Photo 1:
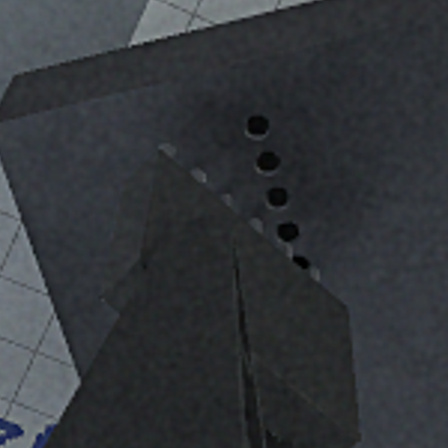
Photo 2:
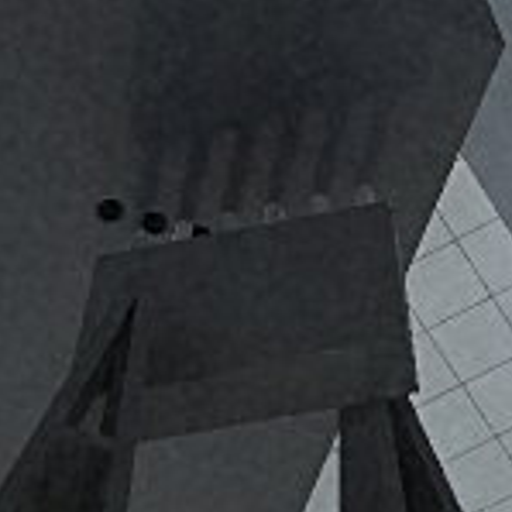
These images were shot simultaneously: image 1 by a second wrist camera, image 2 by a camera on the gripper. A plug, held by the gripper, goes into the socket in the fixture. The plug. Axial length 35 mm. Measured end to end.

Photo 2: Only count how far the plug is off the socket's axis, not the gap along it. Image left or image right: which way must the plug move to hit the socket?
Image left
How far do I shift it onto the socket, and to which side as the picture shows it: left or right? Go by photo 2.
4 mm to the left
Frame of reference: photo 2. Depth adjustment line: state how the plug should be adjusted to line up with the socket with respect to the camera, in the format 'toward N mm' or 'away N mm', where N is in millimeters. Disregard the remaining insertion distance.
away 4 mm
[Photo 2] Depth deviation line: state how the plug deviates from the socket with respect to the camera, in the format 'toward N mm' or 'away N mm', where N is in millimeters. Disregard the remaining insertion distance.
toward 4 mm
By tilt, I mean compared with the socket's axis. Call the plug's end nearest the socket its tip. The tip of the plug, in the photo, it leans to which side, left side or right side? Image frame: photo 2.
right
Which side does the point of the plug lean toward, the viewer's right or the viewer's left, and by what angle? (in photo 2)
The viewer's right, 2°
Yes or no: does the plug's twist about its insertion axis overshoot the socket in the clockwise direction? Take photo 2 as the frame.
No
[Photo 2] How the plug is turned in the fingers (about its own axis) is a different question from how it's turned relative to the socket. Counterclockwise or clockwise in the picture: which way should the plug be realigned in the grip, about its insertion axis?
clockwise
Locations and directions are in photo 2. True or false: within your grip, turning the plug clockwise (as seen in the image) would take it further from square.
False
